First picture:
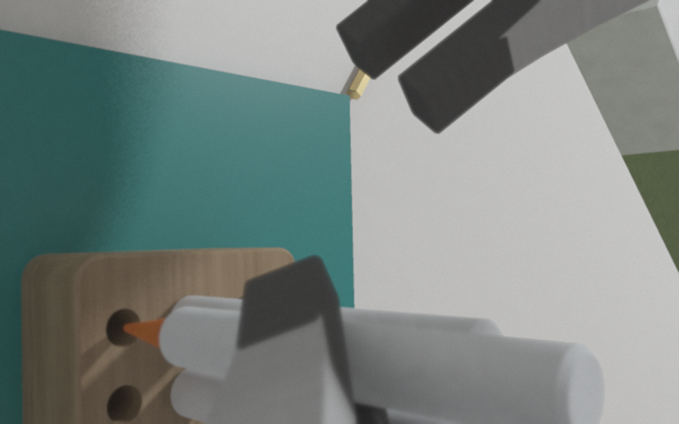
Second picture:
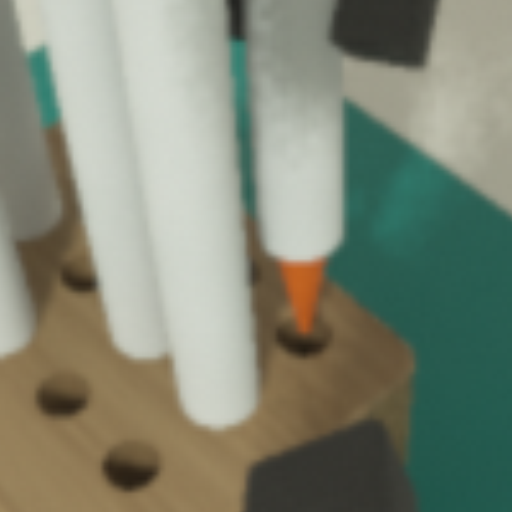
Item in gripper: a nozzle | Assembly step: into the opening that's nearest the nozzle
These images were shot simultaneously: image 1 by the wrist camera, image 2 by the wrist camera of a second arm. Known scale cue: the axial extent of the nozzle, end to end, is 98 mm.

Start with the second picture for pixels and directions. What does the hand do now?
It's lined up and straight, so guide it straight in.
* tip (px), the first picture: (126, 328)
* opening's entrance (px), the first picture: (123, 327)
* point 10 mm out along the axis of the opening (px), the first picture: (149, 331)
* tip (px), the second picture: (304, 328)
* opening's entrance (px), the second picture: (304, 334)
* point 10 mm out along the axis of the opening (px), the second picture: (302, 290)
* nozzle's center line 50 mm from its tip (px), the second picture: (295, 59)
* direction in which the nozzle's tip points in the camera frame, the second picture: [-0.04, 0.59, 0.81]
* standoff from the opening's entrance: 1.4 mm
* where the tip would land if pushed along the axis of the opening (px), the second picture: (305, 335)
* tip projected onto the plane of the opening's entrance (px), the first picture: (123, 327)
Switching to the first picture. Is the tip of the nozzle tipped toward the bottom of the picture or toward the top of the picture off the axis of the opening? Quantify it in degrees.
0 degrees
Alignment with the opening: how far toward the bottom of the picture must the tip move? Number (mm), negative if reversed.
+0.1
